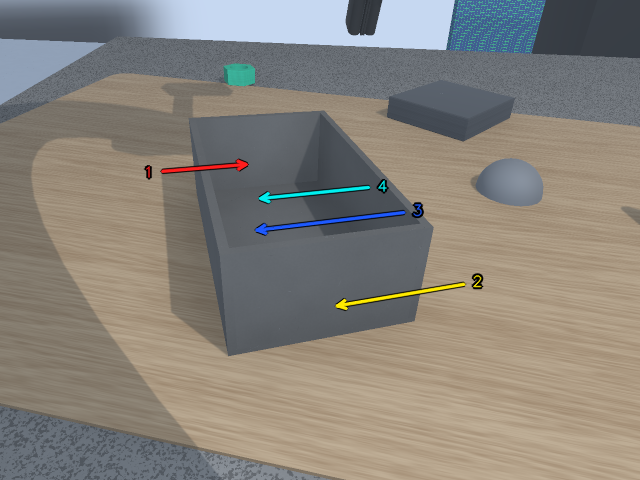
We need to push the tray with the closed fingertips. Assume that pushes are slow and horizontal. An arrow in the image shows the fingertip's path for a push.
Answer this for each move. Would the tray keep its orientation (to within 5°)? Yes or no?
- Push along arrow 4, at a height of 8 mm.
No
